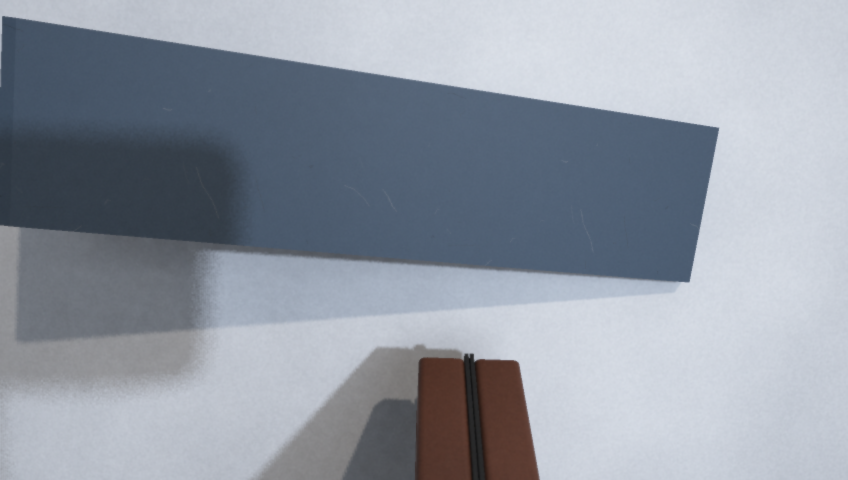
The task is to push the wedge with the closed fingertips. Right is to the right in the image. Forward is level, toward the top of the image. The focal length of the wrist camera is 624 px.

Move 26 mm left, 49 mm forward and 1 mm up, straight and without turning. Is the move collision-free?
No
